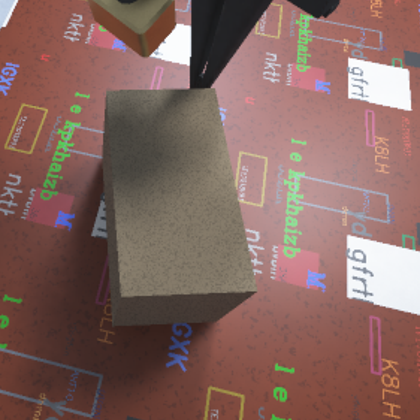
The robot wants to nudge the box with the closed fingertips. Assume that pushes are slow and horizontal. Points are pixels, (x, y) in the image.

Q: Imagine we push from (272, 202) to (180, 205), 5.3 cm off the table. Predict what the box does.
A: It slides along with almost no turn.

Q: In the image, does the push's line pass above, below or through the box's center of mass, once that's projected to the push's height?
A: Through it

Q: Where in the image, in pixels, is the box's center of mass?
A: (162, 209)

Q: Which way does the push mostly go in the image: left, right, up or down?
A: left
